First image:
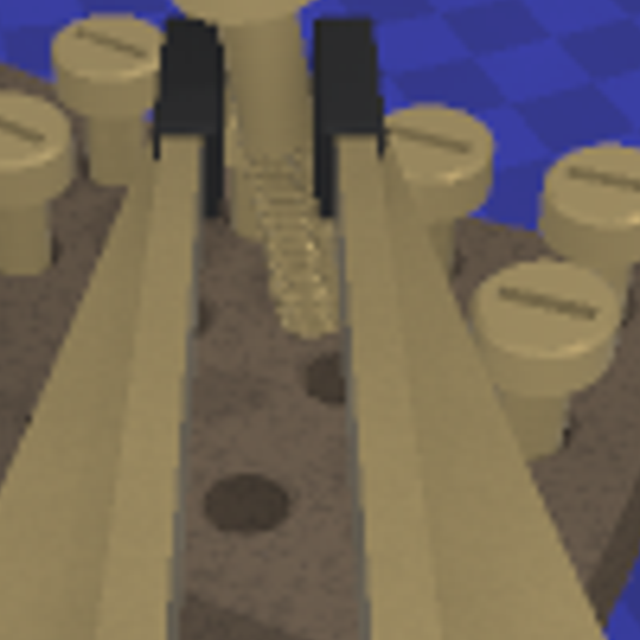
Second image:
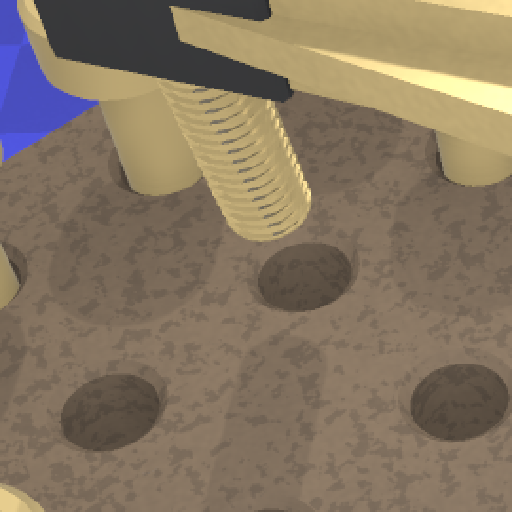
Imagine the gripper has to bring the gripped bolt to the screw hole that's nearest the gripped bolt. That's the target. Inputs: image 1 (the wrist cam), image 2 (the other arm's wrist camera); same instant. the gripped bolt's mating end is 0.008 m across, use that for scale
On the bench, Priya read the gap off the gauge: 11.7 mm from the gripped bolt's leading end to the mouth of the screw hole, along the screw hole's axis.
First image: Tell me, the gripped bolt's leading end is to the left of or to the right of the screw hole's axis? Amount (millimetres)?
3.2 mm left
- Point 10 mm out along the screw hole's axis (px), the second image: (280, 193)
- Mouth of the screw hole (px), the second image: (302, 269)
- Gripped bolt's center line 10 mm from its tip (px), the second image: (236, 134)
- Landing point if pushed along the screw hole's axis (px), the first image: (313, 378)
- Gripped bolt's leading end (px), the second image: (269, 206)
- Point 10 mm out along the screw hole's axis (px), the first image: (344, 318)

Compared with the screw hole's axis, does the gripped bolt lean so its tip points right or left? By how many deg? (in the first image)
8° right
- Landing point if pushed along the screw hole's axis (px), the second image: (296, 296)

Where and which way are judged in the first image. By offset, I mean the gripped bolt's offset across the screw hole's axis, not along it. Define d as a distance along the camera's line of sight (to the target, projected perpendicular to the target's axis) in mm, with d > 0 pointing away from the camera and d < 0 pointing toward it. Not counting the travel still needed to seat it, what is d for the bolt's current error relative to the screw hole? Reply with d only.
-0.9
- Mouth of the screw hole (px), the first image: (342, 373)
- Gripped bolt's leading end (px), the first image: (314, 314)
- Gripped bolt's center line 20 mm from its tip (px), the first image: (289, 189)

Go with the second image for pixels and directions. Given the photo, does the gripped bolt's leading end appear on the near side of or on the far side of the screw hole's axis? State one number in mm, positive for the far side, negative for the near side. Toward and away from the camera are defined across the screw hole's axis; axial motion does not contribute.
-3.1

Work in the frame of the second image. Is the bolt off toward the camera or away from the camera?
toward the camera
